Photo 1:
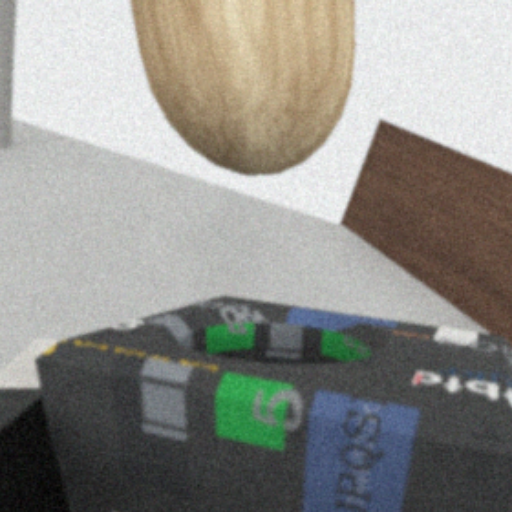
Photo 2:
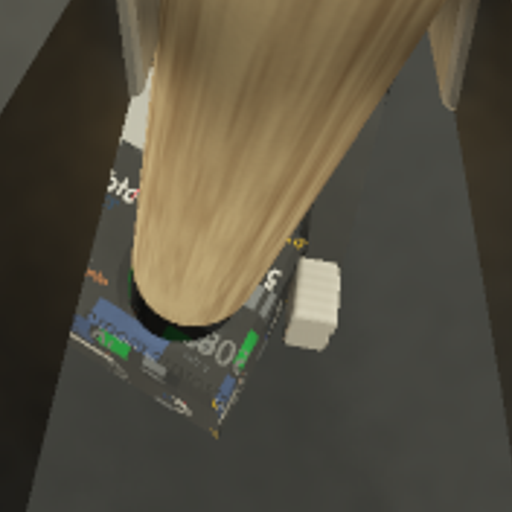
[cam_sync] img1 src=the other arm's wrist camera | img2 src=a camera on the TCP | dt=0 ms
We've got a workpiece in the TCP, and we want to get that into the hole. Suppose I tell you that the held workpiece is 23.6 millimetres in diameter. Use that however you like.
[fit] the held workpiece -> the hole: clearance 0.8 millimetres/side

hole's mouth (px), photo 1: (278, 330)
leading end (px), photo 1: (261, 174)
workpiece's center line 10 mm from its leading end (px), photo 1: (251, 72)
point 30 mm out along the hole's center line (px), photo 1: (287, 44)
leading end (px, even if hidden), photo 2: (192, 272)
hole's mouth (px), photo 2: (185, 277)
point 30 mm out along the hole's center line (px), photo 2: (180, 232)
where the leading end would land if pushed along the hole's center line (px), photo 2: (195, 296)
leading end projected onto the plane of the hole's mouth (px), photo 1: (259, 322)

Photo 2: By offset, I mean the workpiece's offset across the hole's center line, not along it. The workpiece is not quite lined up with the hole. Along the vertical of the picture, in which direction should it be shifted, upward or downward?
Upward

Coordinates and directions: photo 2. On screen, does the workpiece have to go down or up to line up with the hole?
Up

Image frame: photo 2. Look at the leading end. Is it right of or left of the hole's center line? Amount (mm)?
right, 2.3 mm
